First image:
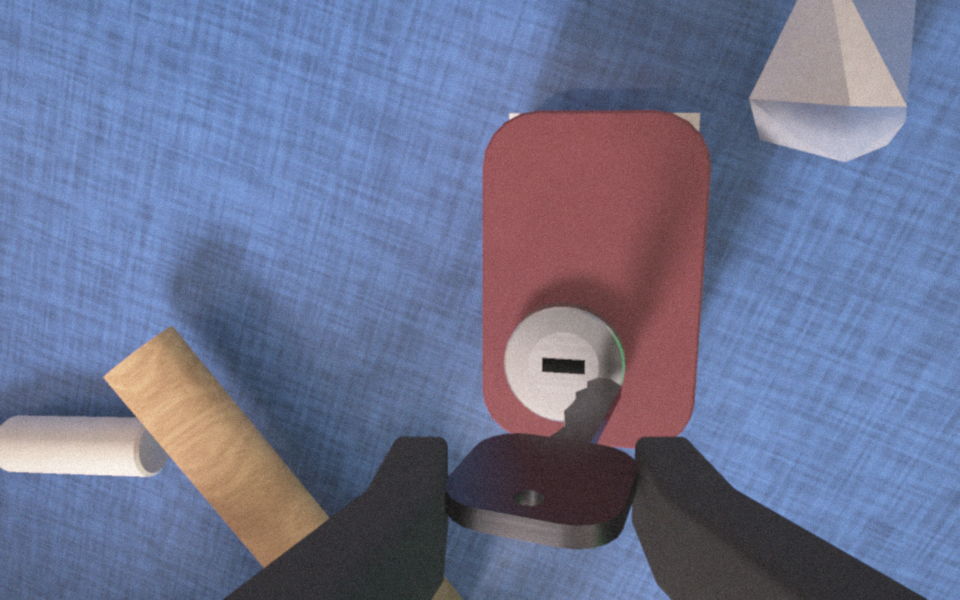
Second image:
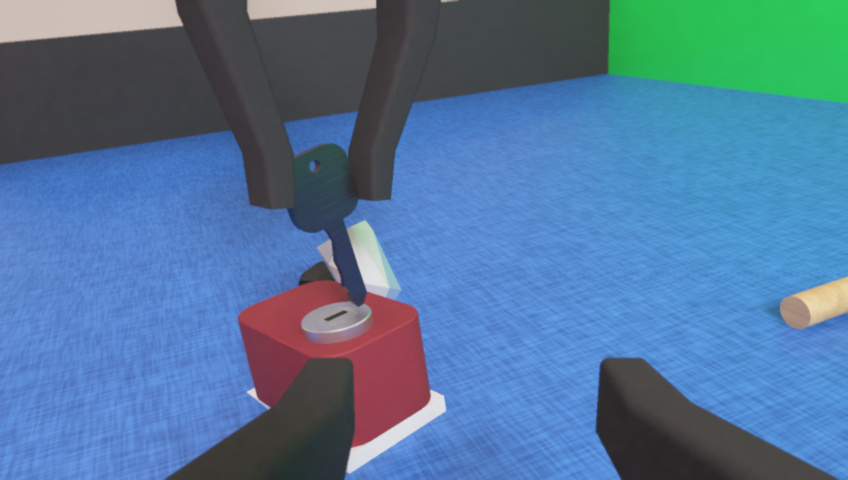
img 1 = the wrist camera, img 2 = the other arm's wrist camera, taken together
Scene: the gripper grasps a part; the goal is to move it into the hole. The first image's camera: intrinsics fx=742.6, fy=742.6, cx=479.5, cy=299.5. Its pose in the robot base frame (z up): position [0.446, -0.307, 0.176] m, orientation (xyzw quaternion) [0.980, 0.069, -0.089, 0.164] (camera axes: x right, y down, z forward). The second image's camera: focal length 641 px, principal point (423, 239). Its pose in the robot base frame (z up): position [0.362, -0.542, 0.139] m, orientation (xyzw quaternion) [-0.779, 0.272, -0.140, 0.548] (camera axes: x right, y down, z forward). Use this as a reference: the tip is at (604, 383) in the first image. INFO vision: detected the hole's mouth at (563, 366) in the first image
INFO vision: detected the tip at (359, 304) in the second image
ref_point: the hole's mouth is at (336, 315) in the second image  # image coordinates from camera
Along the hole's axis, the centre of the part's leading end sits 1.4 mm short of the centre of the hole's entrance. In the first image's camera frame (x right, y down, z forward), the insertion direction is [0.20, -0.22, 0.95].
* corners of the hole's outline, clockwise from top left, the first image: (542, 357), (585, 359), (584, 374), (541, 371)
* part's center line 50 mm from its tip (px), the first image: (528, 509)
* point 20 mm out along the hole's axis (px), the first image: (552, 402)
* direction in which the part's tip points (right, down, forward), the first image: [0.35, -0.23, 0.91]
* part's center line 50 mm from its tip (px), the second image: (312, 166)
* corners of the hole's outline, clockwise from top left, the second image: (323, 319), (343, 310), (348, 312), (328, 321)
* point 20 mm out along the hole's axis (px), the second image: (324, 259)
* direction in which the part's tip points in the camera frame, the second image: [0.24, 0.88, 0.40]
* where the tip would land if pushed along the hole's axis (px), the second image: (359, 308)
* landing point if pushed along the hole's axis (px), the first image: (604, 381)

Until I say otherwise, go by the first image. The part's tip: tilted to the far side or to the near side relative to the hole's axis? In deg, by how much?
near side, 2 degrees

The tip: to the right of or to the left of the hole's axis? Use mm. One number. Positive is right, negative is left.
8.3

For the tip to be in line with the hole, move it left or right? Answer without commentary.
left

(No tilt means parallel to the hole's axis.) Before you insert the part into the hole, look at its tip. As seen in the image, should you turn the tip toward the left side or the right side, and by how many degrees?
The left side, 9 degrees

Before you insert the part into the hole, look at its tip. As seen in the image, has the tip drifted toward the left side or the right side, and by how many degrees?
The right side, 9 degrees

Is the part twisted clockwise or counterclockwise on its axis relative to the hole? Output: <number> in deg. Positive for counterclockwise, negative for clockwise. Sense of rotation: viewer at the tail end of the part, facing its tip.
0

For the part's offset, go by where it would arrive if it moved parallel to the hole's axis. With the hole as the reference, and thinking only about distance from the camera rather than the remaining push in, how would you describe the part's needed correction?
Closer to the camera

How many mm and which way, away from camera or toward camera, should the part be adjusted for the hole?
1.3 mm toward the camera.

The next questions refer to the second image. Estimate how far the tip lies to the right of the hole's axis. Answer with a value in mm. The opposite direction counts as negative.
8.2

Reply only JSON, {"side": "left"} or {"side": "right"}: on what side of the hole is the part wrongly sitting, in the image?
{"side": "right"}

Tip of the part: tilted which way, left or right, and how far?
7° to the right
